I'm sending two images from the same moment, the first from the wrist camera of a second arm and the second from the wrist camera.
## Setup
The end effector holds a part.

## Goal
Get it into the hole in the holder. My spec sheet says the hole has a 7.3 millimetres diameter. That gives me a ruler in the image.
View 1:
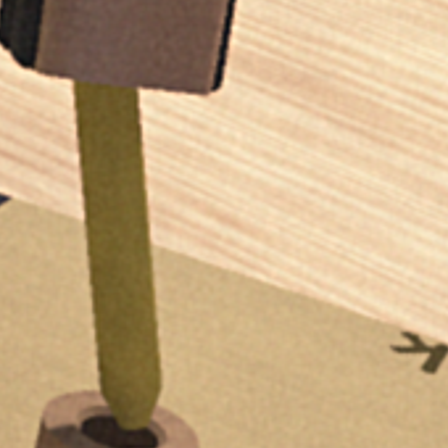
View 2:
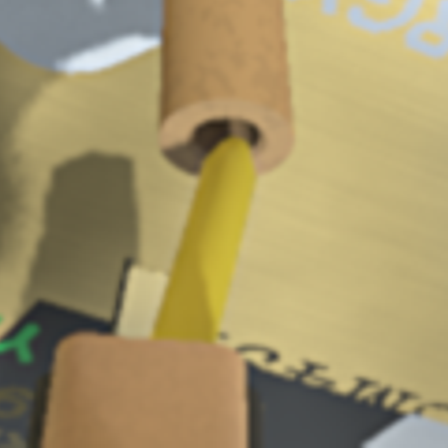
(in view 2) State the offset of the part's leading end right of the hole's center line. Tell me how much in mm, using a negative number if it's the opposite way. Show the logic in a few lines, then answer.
Tip at (237,147), hole at (226,141)
Gap along the axis ≈ 0.6 mm
Pushed straight in, it lands at (236,142)
Its miss has a component of 10.5 px right
Scale that way ≈ 9.43 px/mm
Offset = 10.5 / 9.43 = 1.1 mm
Answer: +1.1
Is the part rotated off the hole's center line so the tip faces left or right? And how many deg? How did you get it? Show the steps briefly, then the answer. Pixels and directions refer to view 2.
Tip at (237,147)
10 mm back along its center line: (214,228)
If it were straight, that would be at (240,247)
The difference has a component of 25.7 px left
At about 10.28 px/mm, that's 25.7 / 10.28 = 2.5 mm
Its back end leans asin(2.5 / 10) = 14° that way, so its tip points right
Answer: 14° right
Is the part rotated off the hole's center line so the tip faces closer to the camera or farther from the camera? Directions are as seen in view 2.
farther
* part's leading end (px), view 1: (134,424)
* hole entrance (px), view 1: (120,428)
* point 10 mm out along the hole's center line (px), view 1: (145,330)
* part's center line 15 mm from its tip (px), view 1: (120,263)
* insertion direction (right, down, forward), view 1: [-0.17, 0.87, 0.46]
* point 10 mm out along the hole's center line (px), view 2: (229,240)
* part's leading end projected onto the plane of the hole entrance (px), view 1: (132,430)
